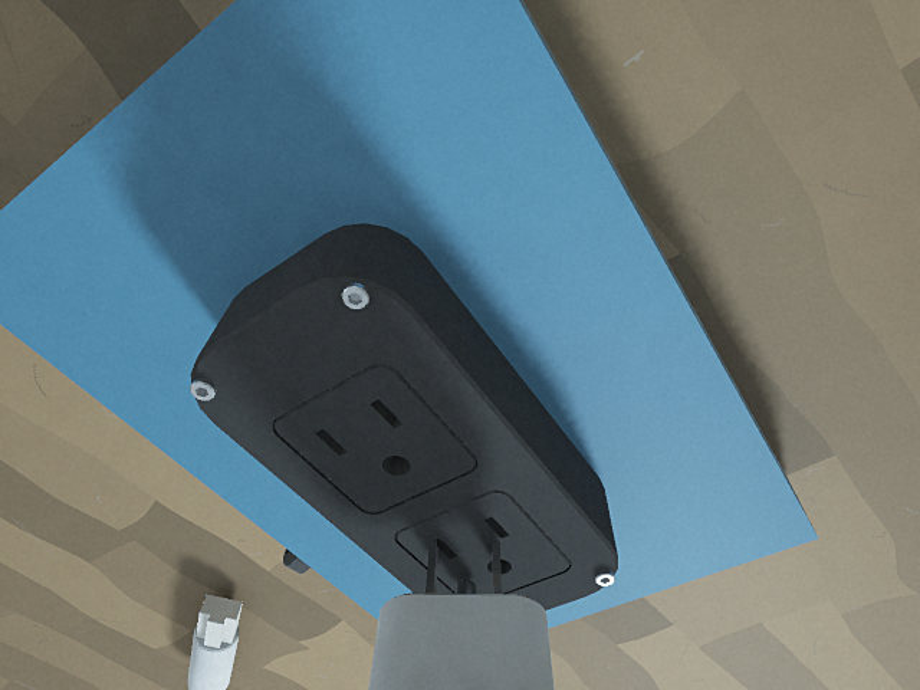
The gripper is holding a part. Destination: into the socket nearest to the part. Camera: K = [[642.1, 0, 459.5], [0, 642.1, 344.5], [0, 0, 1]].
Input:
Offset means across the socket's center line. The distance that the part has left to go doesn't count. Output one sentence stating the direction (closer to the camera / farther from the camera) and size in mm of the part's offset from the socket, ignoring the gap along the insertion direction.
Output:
The part is 4.3 mm farther from the camera.

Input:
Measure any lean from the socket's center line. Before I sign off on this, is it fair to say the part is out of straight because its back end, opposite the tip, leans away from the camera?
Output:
No

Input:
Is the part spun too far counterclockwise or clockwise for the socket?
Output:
Clockwise

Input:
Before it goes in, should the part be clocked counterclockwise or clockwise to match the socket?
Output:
counterclockwise

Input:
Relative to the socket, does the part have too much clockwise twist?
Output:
Yes.

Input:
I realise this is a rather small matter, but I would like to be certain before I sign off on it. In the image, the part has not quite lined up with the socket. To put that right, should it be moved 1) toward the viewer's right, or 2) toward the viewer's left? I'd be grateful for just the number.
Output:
1

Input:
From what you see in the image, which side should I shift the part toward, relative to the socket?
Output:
The right
